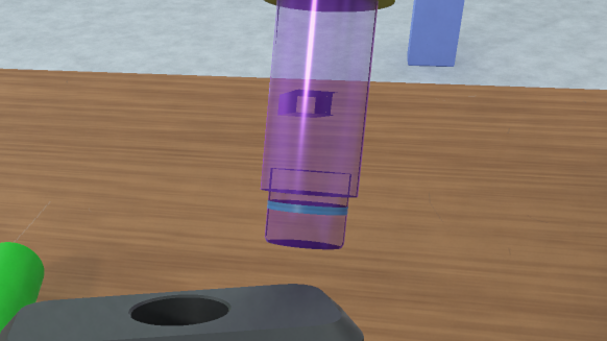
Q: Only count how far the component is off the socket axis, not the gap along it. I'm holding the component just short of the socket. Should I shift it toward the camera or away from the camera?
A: I should shift it toward the camera.
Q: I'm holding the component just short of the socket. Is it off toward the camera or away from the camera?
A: It's off away from the camera.
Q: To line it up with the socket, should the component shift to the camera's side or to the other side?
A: the camera's side
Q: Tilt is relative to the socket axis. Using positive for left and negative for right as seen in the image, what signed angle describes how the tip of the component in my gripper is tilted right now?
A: 7°
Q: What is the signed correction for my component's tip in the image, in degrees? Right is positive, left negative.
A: 7°
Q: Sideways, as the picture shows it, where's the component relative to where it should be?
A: Too far right
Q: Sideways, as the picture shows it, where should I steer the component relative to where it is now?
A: Further left
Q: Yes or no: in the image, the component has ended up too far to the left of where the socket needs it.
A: No
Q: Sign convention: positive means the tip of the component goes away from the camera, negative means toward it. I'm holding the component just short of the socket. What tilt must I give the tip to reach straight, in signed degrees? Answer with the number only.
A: 7
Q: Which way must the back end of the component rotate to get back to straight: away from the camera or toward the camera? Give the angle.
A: Toward the camera, 7°
